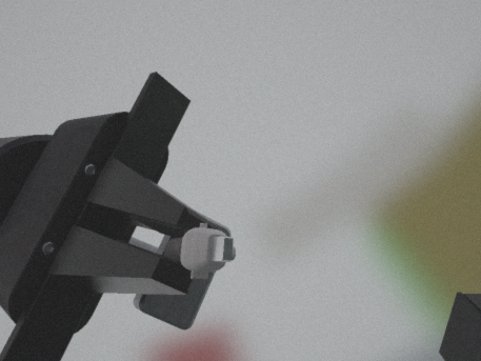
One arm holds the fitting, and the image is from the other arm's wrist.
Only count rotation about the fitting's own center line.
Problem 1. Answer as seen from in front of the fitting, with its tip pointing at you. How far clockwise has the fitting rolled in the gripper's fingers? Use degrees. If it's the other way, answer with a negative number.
-19
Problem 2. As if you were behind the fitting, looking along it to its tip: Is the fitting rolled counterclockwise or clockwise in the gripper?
Clockwise
